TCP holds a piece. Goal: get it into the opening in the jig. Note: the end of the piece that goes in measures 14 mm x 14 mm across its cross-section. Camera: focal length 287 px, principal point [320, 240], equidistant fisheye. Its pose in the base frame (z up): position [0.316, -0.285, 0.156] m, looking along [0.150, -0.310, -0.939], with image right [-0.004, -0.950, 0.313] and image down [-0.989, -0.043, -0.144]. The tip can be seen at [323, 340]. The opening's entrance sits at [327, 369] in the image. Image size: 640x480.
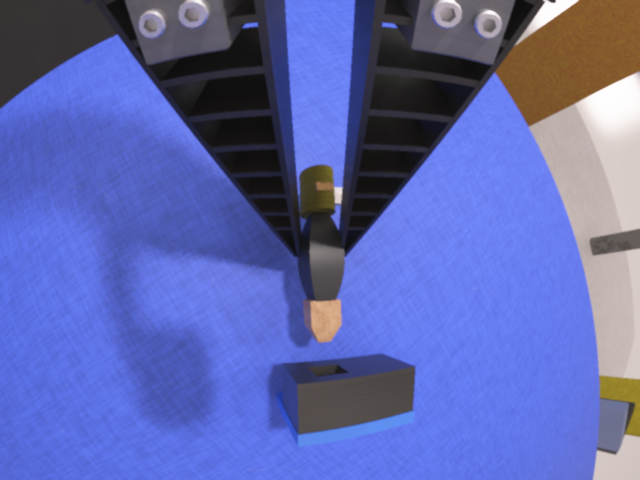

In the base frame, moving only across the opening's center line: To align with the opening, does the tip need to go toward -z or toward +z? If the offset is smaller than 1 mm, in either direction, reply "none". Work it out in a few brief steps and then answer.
Move to the right ≈ 2.1 mm, along [0.00, -0.94, 0.33]
Move further from the camera ≈ -6.4 mm, along [0.00, -0.33, -0.94]
z: 2.1 × 0.33 + -6.4 × -0.94 = 6.7 mm
Answer: +z
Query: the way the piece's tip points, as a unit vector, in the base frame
[-1.00, -0.04, -0.01]
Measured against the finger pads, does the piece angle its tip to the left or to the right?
right
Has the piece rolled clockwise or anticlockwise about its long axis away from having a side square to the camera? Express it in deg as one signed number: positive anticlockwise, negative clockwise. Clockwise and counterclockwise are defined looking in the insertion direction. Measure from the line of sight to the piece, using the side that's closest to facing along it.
17
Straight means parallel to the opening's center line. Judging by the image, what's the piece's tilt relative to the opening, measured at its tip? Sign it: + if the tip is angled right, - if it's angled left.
2°
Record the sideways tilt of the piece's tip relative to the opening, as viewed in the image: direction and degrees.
Right, 2°
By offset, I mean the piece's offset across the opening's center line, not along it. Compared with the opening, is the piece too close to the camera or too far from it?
Too far
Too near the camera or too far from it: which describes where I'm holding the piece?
Too far from it.
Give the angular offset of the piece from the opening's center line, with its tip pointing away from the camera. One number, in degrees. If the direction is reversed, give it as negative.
1
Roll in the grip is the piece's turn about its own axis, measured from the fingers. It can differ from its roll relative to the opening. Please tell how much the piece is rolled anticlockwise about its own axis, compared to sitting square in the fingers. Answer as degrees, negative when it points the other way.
17
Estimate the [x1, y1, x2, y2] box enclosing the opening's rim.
[307, 364, 349, 376]
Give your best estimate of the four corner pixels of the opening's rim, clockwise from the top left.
[307, 367], [336, 364], [349, 372], [316, 376]
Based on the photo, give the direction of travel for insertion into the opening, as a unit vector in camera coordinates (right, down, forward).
[0.00, 0.99, -0.15]
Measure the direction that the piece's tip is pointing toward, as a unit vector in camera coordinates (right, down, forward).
[0.04, 0.99, -0.13]
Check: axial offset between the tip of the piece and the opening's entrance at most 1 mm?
no
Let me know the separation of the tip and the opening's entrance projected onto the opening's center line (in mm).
12.5 mm
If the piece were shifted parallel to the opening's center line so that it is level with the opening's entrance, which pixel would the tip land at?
[323, 366]
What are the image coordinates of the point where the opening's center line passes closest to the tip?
[327, 343]
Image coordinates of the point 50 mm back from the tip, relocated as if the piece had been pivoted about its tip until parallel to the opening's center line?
[322, 235]
